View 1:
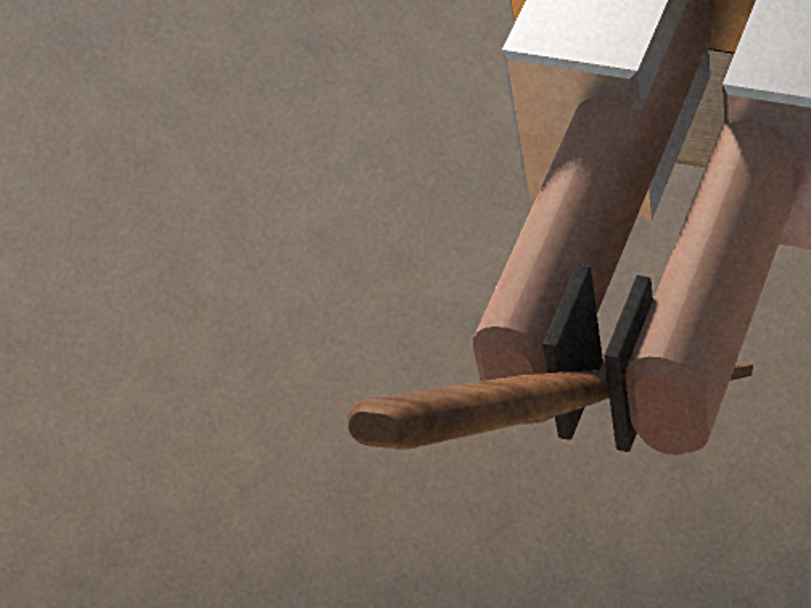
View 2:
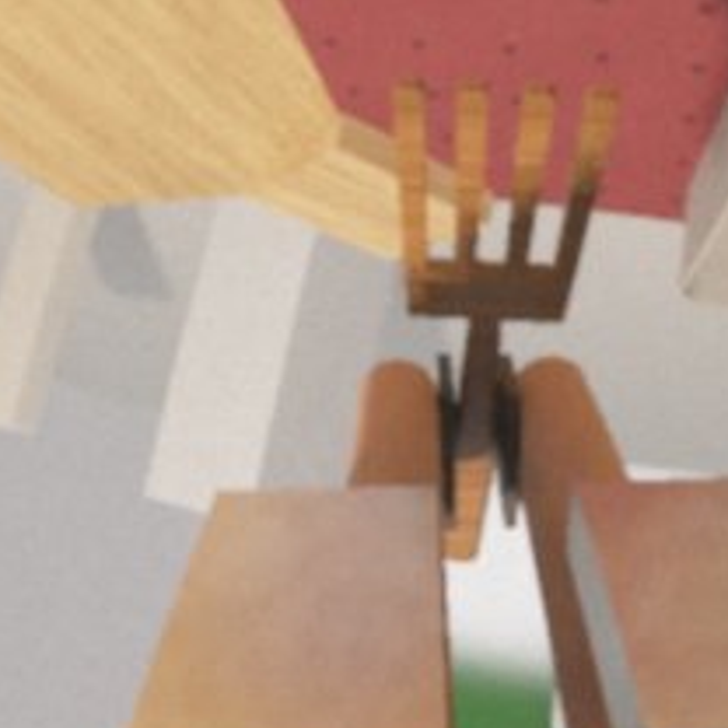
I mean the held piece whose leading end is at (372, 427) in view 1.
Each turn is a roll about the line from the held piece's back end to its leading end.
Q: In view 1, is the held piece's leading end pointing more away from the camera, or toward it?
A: toward

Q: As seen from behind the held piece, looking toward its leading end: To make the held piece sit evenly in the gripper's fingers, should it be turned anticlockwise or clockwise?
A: anticlockwise

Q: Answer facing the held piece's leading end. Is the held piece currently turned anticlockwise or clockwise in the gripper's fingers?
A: anticlockwise

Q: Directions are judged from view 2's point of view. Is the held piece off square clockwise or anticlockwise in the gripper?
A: clockwise
